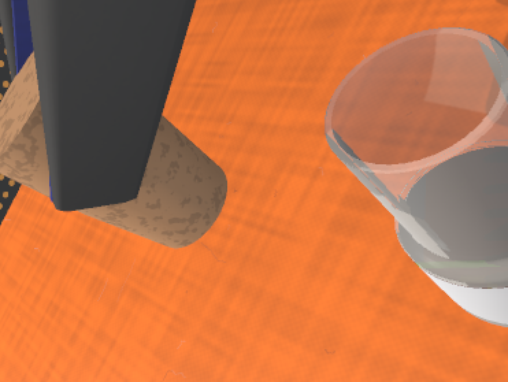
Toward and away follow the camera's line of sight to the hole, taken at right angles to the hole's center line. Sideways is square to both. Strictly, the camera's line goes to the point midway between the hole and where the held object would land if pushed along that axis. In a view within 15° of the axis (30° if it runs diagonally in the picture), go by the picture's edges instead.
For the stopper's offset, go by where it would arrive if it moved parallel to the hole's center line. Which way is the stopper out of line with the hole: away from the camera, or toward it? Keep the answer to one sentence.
It is out of line away from the camera.

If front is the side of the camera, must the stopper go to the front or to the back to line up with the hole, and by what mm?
To the front, 12.4 mm.

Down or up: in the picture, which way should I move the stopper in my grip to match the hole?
up

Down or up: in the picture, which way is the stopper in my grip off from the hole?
down

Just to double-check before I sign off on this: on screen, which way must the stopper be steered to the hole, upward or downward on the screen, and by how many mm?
Upward, 40.7 mm

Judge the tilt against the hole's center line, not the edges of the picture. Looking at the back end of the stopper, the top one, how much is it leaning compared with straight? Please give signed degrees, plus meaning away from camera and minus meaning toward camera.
+9°

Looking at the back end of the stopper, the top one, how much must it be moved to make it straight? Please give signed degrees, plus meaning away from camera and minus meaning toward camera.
-9°

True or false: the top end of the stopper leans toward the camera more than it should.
False
